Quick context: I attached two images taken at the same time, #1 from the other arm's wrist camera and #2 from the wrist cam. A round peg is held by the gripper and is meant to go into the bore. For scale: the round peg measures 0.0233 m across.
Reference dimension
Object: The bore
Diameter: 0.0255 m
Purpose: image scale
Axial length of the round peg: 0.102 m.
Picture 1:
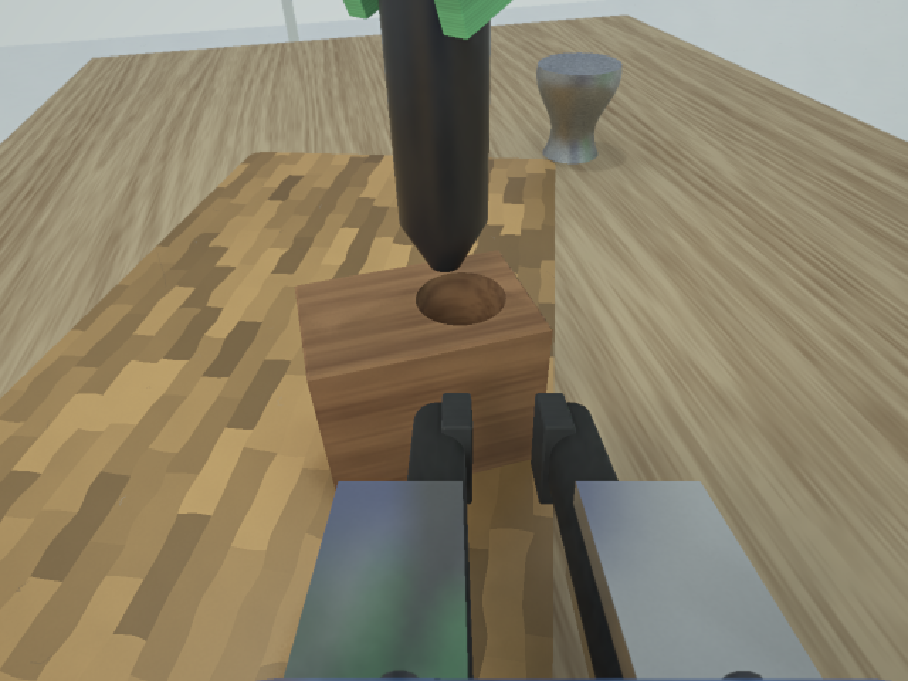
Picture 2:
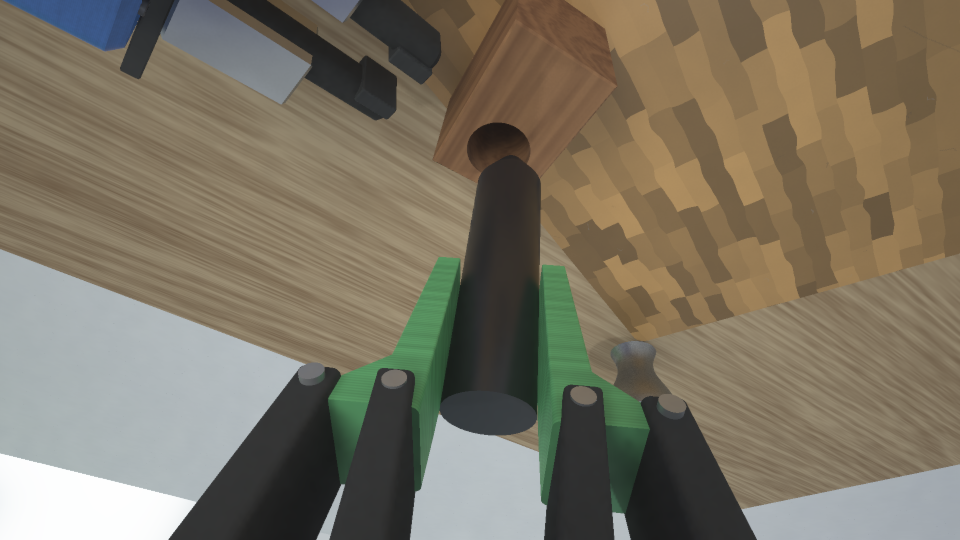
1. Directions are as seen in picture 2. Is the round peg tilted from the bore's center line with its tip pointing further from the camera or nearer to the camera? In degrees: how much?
0°
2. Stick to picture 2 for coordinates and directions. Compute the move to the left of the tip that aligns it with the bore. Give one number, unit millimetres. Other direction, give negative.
5.5
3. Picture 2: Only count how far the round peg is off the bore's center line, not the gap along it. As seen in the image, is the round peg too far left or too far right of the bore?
Too far right
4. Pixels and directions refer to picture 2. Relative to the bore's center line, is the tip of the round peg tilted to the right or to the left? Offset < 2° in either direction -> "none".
none
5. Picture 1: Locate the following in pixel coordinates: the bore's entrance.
(460, 297)
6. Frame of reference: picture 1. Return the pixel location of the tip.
(445, 263)
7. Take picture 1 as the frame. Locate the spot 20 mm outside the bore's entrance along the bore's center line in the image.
(459, 234)
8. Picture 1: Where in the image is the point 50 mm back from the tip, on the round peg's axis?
(437, 71)
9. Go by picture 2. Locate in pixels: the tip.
(511, 165)
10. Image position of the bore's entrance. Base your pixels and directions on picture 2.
(498, 151)
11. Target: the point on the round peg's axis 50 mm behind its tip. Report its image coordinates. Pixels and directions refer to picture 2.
(502, 257)
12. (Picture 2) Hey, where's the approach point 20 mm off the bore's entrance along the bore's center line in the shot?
(494, 181)
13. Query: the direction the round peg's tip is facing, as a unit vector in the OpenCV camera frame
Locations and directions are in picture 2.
[0.10, -0.73, 0.67]
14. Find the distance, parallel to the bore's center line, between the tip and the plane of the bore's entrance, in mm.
9.0 mm
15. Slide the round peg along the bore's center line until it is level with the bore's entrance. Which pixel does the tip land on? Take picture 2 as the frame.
(512, 151)
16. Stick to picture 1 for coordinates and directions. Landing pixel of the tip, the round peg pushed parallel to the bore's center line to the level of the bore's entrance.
(446, 290)
